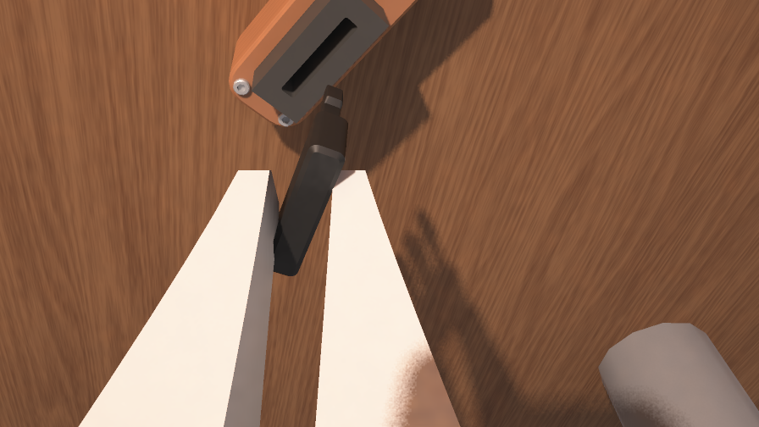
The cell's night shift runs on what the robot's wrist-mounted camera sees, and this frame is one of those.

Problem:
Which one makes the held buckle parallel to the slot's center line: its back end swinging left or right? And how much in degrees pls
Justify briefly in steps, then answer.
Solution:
Leading end at [318, 131]
30 mm back along its center line: [307, 191]
If it were straight, that would be at [322, 201]
The difference has a component of 14.2 px left
At about 4.58 px/mm, that's 14.2 / 4.58 = 3.1 mm
Its back end leans asin(3.1 / 30) = 6° that way, so its leading end points right
Answer: right, 6°
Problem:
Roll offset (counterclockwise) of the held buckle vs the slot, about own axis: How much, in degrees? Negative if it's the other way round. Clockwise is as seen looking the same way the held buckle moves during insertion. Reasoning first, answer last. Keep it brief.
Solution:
Across its leading end, its midline runs from [310, 128] to [326, 134]
Matched to the slot, that would run from [312, 126] to [325, 136]
So it's rolled about 22° counterclockwise
Answer: 22
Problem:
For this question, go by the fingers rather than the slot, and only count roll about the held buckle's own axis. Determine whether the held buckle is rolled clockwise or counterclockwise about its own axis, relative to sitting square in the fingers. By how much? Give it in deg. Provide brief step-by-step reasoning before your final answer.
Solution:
Across its leading end, its midline runs from [310, 128] to [326, 134]
Square in the fingers, that would run from [310, 131] to [327, 131]
So it's rolled about 22° clockwise
Answer: clockwise, 22°
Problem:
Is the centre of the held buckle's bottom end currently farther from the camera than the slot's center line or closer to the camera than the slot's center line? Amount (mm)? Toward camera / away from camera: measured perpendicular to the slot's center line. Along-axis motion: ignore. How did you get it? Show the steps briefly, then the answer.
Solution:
Leading end at [318, 131], slot at [318, 59]
Gap along the axis ≈ 28.7 mm
Pushed straight in, it lands at [316, 82]
Its miss has a component of 22.9 px farther from the camera
Scale that way ≈ 3.16 px/mm
Offset = 22.9 / 3.16 = 7.2 mm
Answer: farther, 7.2 mm
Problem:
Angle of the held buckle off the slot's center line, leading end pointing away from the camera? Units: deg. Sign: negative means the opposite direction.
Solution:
5
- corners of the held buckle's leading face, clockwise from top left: [327, 84], [343, 90], [310, 174], [295, 169]
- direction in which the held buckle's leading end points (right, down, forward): [0.00, -0.55, 0.83]
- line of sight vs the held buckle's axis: 26°
